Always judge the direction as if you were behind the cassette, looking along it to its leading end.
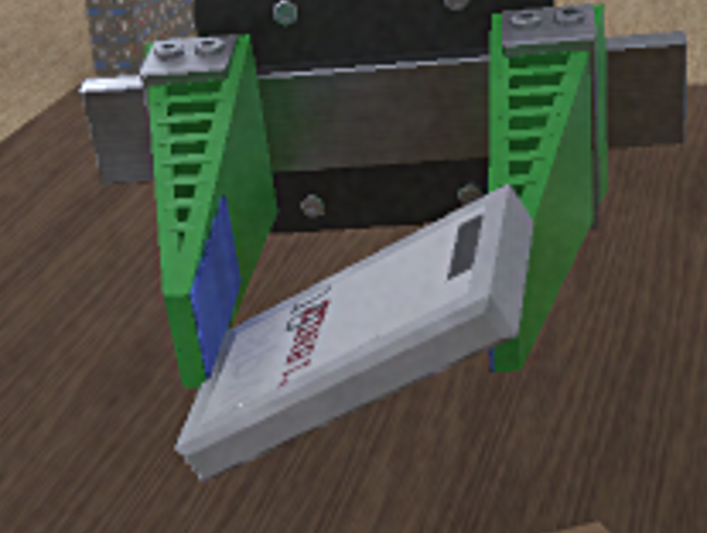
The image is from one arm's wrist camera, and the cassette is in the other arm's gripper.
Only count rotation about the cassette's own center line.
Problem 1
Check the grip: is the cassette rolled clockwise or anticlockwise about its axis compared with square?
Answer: Clockwise

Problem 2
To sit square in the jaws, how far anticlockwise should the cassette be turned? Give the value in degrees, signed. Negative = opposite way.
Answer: 28
